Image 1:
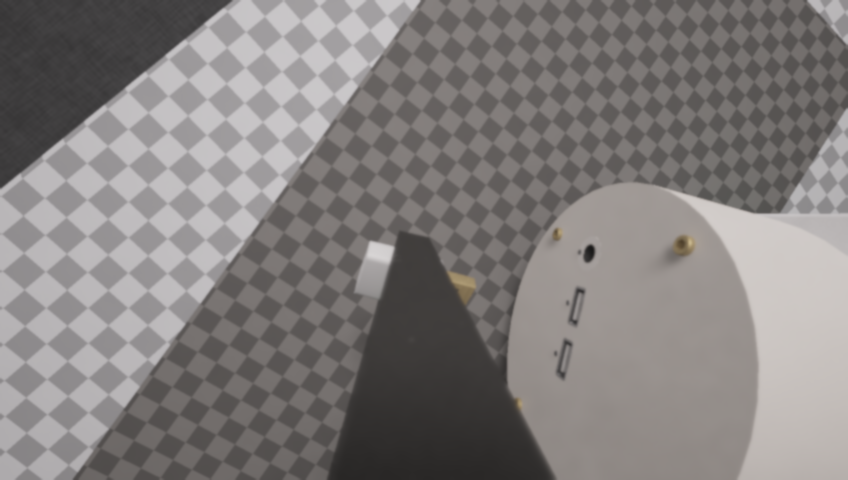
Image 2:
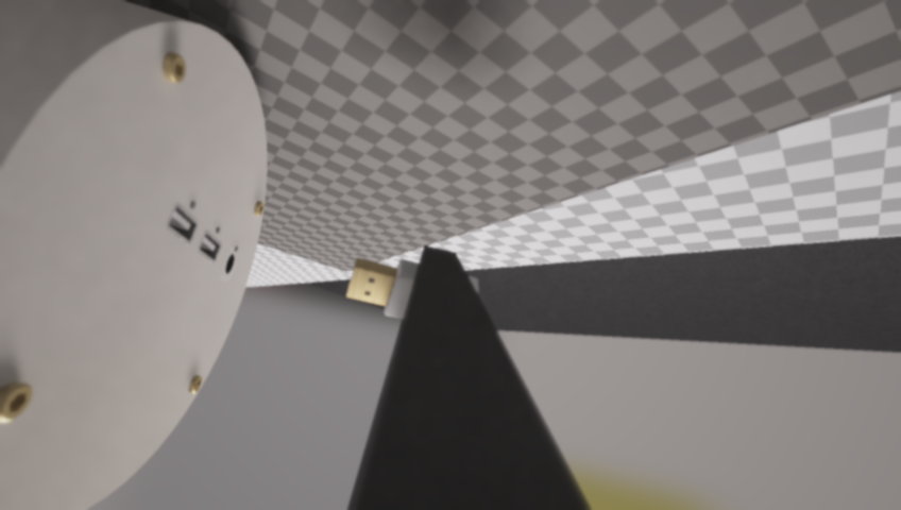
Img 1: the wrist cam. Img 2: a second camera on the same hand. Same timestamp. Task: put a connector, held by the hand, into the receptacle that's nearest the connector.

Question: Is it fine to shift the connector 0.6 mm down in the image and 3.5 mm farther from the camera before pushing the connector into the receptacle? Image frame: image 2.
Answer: No. Tilt the connector's tail end 3° closer to the camera, pivoting on its tip. Roll it 35° counterclockwise, as seen from its tail end. Then make that move, and guide it straight in.
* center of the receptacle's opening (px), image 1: (576, 306)
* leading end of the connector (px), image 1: (468, 295)
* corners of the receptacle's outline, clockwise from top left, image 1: (576, 287), (584, 290), (576, 325), (568, 321)
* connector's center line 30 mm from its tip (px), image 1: (380, 272)
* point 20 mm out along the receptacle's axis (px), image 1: (524, 295)
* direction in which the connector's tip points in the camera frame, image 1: [0.94, 0.27, 0.19]
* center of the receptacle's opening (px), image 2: (210, 247)
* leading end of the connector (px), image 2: (351, 277)
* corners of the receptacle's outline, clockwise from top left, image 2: (206, 232), (220, 245), (214, 261), (199, 249)
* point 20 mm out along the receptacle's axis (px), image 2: (283, 263)
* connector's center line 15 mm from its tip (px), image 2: (401, 289)
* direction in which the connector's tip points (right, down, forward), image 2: [-0.94, -0.25, -0.21]
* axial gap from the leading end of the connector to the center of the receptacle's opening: 39.6 mm
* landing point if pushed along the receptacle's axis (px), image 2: (206, 243)
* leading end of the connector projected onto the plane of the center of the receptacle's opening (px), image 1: (574, 316)
